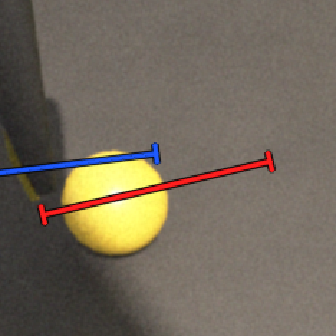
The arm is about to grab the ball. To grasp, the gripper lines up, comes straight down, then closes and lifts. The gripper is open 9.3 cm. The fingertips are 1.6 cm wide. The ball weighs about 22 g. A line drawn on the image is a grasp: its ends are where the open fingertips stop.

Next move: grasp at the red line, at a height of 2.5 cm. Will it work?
Yes.
